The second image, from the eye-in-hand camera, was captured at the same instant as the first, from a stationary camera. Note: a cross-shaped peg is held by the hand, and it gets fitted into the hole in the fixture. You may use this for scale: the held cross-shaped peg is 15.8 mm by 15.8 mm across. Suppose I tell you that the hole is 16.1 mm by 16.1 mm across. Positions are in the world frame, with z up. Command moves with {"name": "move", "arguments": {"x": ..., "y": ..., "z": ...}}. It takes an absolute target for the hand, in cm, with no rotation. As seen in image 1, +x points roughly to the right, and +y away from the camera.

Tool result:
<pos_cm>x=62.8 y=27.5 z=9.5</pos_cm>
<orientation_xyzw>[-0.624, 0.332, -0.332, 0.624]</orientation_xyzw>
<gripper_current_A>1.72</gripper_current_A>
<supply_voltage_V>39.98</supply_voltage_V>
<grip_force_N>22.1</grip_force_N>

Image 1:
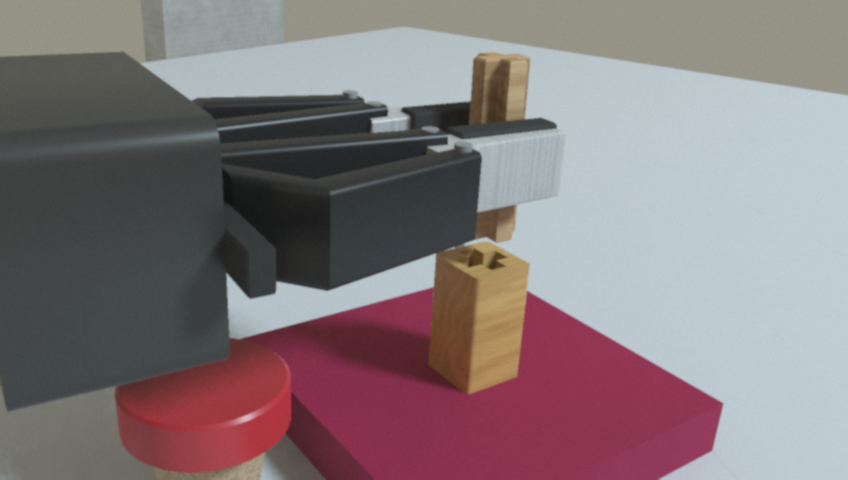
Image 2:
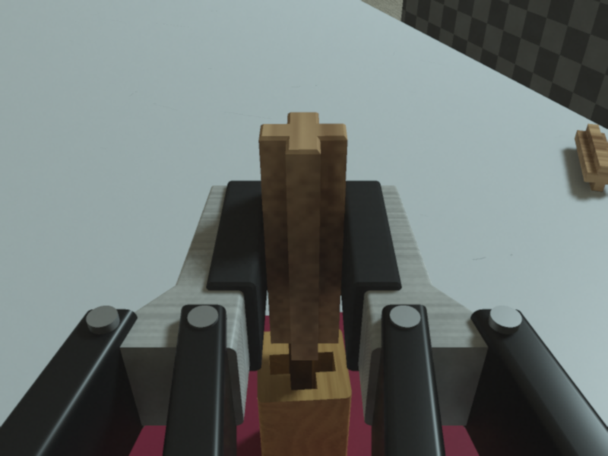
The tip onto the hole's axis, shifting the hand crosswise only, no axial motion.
{"name": "move", "arguments": {"x": 62.7, "y": 27.5, "z": 9.5}}

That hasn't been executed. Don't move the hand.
{"name": "move", "arguments": {"x": 62.8, "y": 27.5, "z": 9.5}}
